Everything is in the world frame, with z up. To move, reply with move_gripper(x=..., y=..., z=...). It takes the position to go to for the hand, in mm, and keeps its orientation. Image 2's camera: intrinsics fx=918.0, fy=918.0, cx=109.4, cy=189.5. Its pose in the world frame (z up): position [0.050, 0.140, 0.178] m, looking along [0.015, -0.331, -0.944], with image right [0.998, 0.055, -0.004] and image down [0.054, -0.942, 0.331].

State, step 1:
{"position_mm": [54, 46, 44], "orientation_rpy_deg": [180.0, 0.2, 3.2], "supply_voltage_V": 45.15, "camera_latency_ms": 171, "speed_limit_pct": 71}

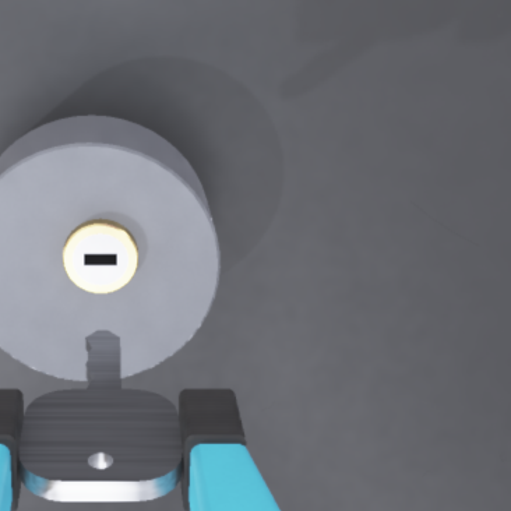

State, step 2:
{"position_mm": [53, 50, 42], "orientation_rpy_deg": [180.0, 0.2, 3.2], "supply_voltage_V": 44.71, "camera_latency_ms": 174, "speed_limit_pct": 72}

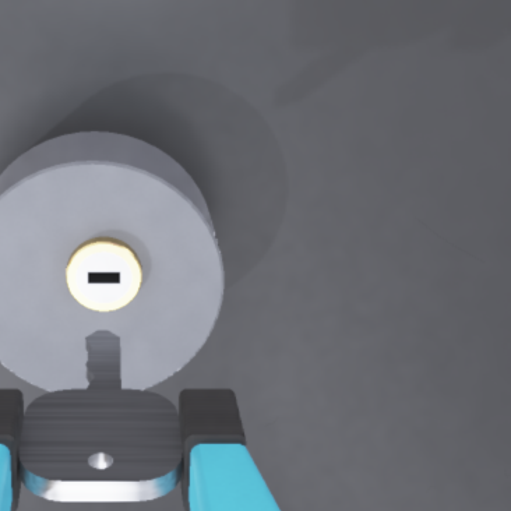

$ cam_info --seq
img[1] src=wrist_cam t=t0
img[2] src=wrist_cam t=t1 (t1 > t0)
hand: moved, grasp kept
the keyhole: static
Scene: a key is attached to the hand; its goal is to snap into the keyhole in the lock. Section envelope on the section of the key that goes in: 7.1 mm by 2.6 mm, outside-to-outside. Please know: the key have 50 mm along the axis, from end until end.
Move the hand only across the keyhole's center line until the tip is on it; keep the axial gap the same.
move_gripper(x=53, y=50, z=42)
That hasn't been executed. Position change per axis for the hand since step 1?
[-1, 4, -2]
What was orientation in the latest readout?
[180.0, 0.2, 3.2]
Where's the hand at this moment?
[53, 50, 42]
